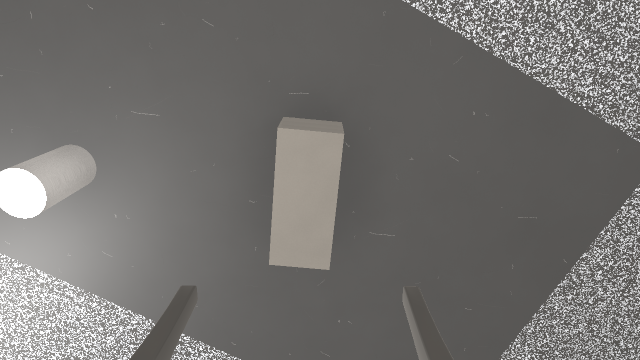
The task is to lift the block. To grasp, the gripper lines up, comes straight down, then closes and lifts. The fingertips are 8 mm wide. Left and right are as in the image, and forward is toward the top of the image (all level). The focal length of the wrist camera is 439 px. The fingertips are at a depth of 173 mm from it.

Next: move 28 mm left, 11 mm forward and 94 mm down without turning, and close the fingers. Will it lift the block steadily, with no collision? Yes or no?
No
